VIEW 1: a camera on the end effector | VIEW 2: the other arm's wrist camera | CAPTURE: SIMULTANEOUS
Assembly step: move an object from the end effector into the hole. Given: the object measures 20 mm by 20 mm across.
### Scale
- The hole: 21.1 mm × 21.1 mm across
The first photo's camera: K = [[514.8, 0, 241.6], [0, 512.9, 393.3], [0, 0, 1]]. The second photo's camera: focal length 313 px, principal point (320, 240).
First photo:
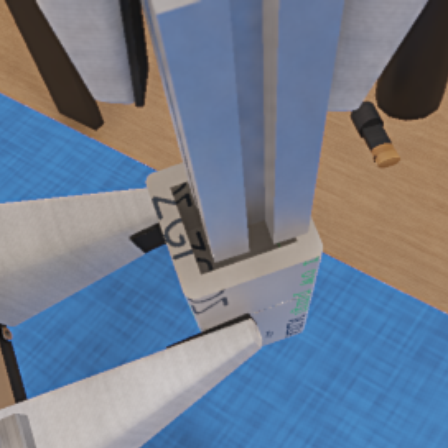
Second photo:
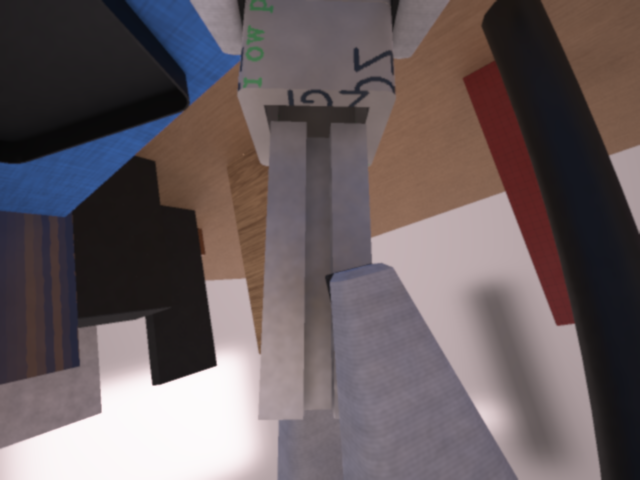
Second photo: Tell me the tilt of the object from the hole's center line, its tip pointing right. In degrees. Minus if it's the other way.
-1
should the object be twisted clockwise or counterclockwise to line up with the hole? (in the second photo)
counterclockwise
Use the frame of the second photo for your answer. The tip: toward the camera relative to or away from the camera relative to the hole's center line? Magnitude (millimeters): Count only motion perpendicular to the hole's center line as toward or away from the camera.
Away, 3.2 mm
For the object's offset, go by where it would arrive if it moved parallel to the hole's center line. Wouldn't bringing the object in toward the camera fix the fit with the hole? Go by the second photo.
Yes
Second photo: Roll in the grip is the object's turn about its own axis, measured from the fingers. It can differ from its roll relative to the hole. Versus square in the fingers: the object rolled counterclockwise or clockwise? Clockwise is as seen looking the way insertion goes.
Counterclockwise
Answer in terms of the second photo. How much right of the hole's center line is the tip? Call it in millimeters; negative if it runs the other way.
0.2
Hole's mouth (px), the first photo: (232, 214)
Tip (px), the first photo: (246, 205)
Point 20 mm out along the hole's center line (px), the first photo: (225, 154)
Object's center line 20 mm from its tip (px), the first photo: (241, 141)
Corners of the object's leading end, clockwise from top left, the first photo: (187, 178), (277, 150), (308, 233), (214, 262)
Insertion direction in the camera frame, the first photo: [0.05, 0.17, 0.98]
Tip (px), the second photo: (317, 147)
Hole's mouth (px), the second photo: (316, 136)
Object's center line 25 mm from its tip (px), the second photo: (316, 249)
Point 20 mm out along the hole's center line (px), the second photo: (315, 218)
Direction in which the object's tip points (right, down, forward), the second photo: [0.00, -0.97, 0.24]
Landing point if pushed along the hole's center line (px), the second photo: (317, 143)
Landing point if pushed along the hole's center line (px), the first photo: (246, 208)
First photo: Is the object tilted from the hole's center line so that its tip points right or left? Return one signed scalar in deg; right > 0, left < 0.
0
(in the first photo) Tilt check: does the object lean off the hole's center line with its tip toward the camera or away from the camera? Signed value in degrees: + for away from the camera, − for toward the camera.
-1
